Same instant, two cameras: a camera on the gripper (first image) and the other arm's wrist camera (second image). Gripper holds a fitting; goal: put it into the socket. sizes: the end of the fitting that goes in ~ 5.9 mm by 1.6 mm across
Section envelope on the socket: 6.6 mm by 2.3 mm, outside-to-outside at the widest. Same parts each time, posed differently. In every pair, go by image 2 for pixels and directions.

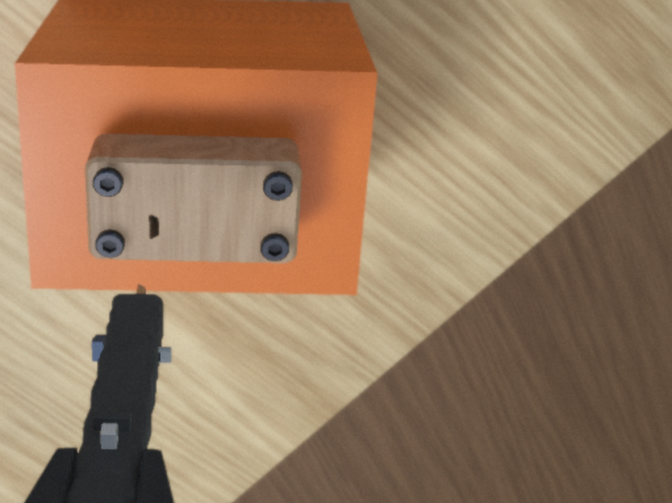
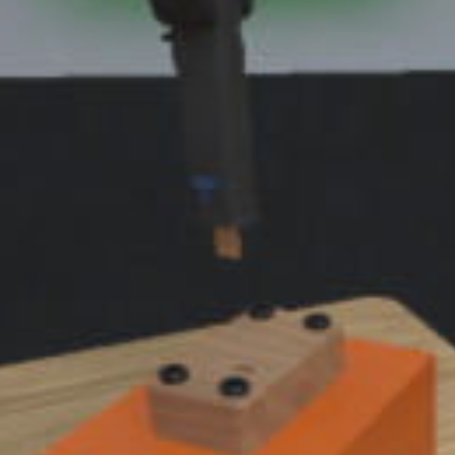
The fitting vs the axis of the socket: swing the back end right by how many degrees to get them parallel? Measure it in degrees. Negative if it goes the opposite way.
0.0
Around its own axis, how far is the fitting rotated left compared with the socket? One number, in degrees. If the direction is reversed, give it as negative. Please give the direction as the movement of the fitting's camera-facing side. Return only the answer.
0.0
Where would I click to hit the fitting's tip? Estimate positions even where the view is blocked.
(230, 255)

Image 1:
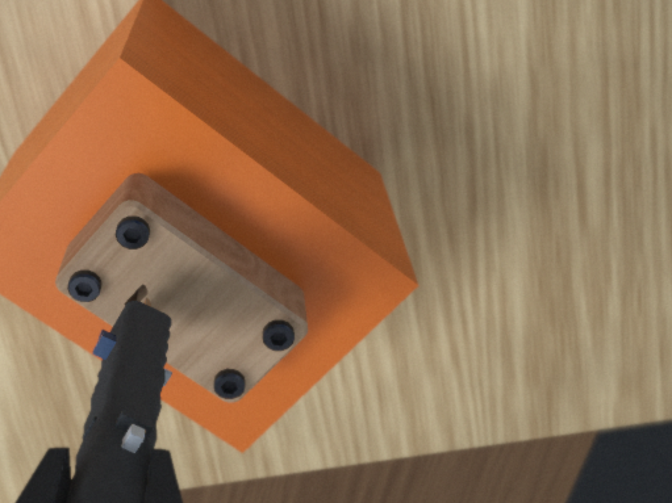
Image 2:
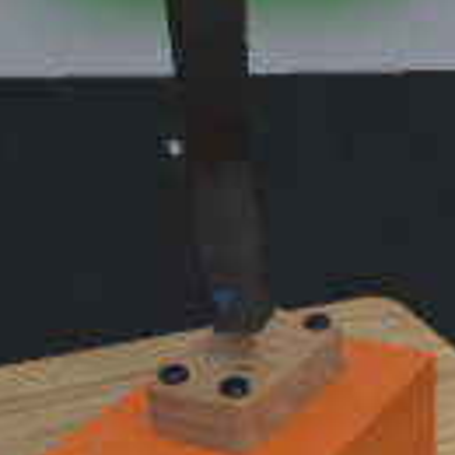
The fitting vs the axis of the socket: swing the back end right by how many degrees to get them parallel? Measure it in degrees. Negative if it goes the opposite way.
2.5
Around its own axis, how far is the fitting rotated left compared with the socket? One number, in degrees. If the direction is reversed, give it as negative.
-11.0
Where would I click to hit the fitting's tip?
(246, 355)

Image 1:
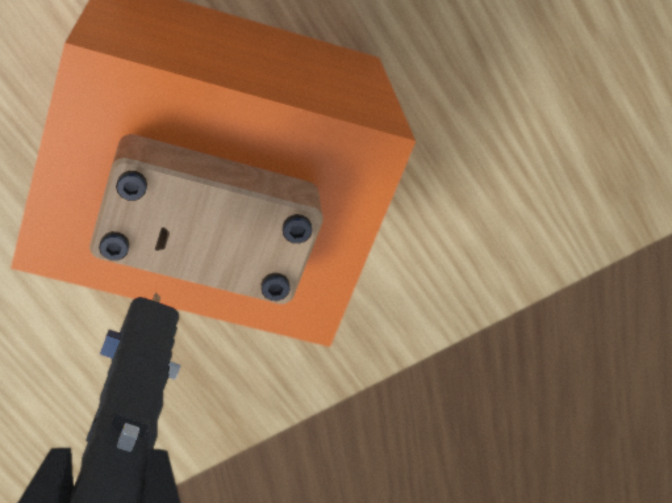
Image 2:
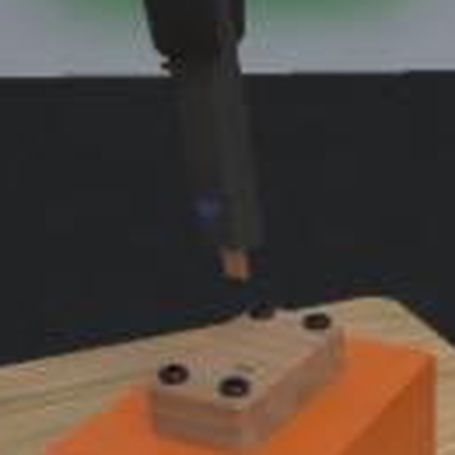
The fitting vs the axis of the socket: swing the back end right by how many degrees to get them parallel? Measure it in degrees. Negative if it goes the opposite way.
3.1
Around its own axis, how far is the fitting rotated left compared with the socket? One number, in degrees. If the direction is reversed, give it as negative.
3.9
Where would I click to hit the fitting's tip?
(238, 275)

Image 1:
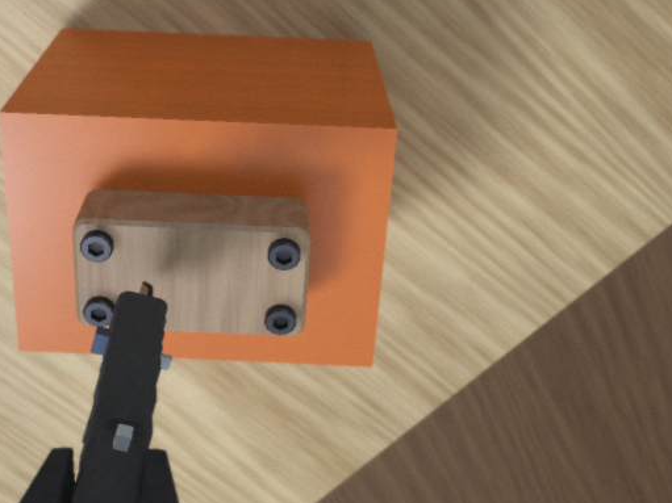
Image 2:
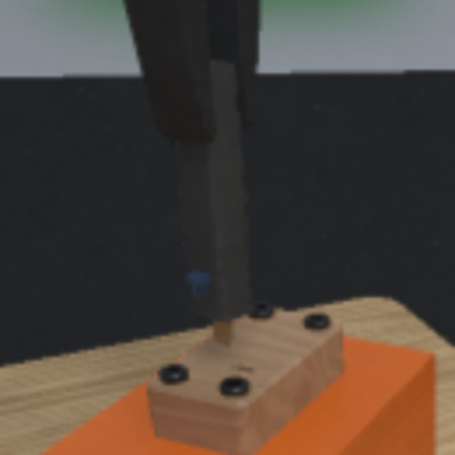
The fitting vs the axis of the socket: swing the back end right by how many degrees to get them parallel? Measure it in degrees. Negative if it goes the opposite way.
-1.4
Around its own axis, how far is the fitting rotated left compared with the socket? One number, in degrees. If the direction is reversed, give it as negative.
15.2
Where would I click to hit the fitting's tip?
(225, 344)
